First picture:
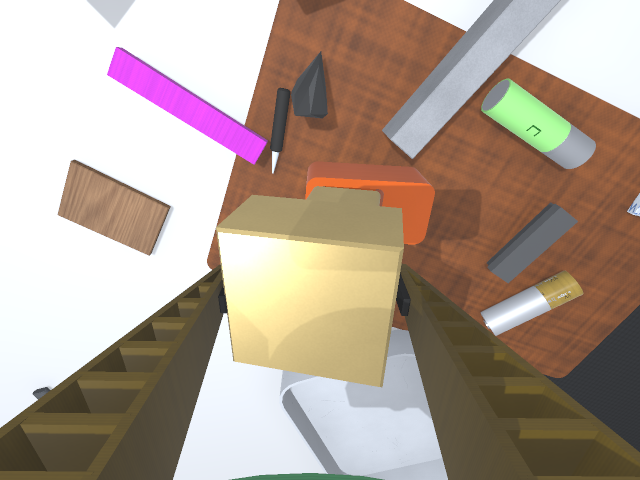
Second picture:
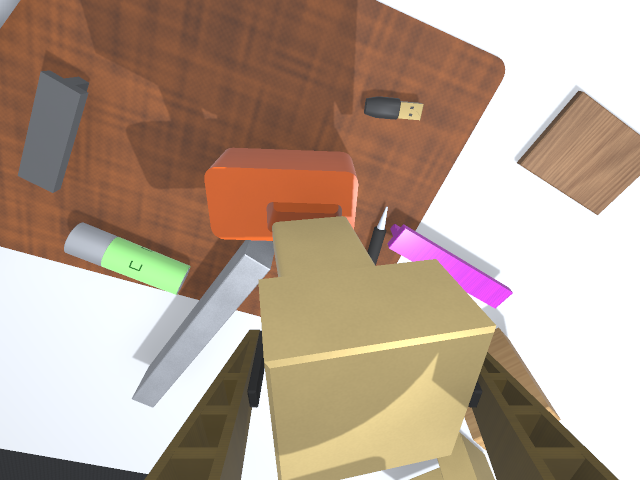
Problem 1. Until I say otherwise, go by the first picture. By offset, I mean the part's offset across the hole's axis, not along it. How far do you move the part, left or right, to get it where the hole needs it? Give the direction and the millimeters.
2.6 mm right
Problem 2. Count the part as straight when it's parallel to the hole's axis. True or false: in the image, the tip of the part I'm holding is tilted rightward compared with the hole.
True
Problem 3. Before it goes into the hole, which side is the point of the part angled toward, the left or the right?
It's angled toward the right.
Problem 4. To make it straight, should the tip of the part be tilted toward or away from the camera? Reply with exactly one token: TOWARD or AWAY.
TOWARD
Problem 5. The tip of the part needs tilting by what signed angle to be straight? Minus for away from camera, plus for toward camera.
+3.1°
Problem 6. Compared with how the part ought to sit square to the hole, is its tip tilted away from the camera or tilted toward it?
Away from the camera
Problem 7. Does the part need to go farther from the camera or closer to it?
Farther from the camera, by 4.2 mm.
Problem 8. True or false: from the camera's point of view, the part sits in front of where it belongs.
True
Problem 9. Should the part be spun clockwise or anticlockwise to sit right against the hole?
clockwise
